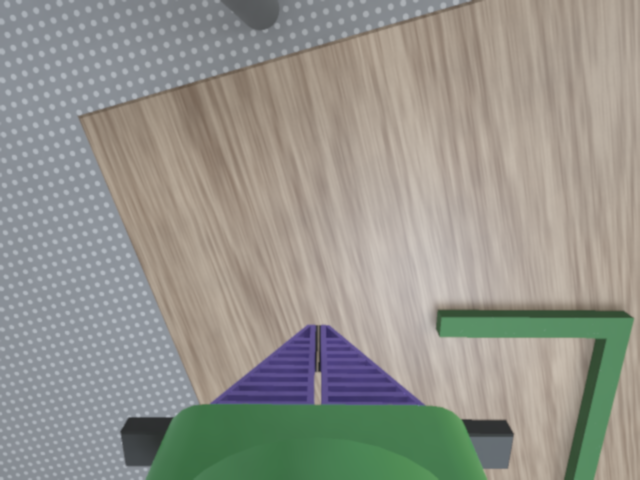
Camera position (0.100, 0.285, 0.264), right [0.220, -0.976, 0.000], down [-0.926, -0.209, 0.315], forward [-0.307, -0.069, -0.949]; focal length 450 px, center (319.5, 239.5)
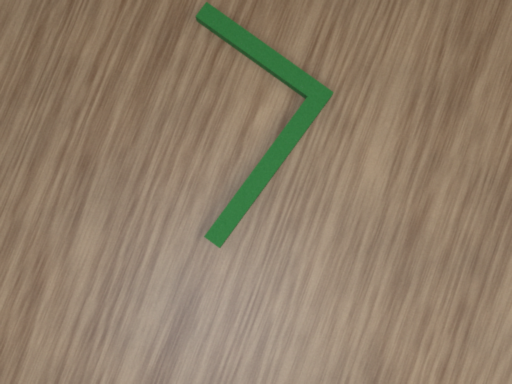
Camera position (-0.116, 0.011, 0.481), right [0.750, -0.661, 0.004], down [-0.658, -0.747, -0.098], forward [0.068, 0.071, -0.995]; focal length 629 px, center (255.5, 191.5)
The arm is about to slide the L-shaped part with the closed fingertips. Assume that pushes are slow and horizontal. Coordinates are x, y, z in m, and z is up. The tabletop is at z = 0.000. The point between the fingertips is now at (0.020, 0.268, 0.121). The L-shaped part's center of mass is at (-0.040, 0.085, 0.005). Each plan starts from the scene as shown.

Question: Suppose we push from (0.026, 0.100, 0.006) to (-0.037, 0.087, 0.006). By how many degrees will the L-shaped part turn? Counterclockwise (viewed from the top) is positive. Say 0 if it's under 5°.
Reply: 0

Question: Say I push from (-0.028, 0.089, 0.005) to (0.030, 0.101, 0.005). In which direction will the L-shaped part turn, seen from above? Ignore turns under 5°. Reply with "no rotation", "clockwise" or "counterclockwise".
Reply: no rotation

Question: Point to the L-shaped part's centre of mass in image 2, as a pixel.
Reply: (264, 116)
